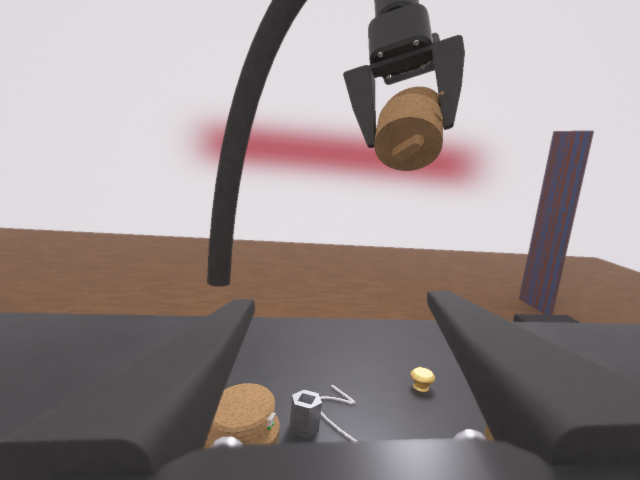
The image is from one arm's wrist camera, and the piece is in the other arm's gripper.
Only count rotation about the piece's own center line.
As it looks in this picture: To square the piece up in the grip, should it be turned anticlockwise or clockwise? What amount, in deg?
23 degrees clockwise

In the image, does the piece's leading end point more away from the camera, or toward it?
toward

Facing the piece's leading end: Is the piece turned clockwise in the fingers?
no
